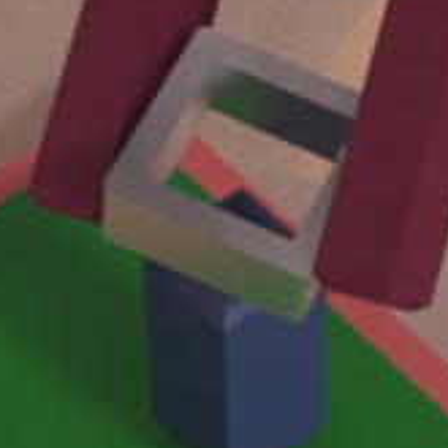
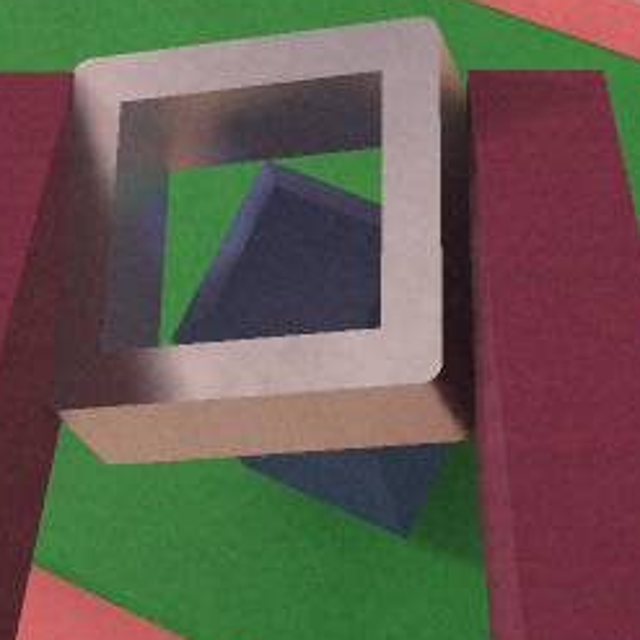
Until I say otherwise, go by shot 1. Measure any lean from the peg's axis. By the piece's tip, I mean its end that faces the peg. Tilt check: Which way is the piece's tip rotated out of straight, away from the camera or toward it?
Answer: The tip is rotated 7.7° away from the camera.
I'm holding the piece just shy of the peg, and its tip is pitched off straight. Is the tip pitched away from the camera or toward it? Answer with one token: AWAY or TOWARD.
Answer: AWAY
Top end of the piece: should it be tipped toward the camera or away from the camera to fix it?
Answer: away
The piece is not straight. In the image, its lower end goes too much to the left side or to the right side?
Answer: left
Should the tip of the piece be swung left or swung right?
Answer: It should be swung right.
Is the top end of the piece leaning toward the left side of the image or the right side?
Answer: Right side
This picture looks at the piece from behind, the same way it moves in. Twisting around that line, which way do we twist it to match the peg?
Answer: Clockwise.
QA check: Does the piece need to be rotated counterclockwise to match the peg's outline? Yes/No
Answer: No
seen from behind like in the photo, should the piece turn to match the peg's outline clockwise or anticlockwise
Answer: clockwise
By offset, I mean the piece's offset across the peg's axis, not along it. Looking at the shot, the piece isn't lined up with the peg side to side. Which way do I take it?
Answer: Left
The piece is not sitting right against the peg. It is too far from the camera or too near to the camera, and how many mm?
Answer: Too far from the camera, by 2 mm.
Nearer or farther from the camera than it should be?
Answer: farther
